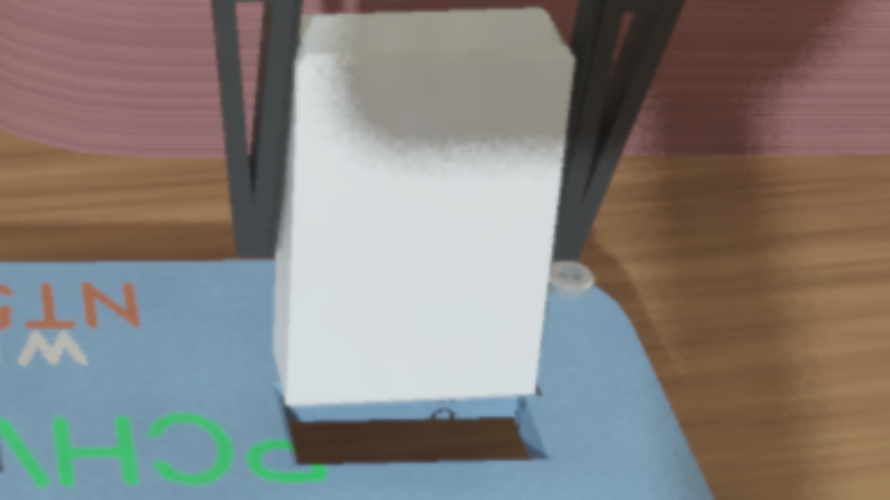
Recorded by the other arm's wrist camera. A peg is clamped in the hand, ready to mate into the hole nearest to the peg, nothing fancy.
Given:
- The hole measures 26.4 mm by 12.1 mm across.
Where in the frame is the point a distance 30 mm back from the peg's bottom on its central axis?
[421, 104]
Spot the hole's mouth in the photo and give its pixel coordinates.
[413, 420]
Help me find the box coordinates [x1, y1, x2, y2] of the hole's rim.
[280, 382, 550, 461]
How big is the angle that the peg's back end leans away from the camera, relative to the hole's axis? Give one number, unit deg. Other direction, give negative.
5
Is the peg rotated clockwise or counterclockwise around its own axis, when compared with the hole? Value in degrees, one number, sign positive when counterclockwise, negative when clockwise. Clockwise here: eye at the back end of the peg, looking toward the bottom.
-2
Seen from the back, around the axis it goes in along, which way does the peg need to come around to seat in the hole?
Counterclockwise
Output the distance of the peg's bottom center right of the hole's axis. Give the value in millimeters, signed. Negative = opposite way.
-2.1
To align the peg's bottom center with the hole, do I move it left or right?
Right
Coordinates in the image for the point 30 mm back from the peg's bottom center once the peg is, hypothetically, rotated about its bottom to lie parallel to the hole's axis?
[447, 120]
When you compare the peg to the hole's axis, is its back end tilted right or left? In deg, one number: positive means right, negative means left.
-5
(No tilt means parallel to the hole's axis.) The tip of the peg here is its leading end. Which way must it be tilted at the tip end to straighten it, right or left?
left
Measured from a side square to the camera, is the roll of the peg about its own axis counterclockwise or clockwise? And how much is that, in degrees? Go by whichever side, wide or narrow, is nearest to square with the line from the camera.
Counterclockwise, 12°
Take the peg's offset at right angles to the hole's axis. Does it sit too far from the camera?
No.
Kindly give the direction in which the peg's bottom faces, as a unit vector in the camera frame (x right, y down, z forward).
[-0.01, 0.81, 0.59]
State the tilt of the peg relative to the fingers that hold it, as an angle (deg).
5°
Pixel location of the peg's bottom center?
[401, 377]
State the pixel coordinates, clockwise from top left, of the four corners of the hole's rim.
[280, 386], [522, 382], [550, 455], [298, 461]
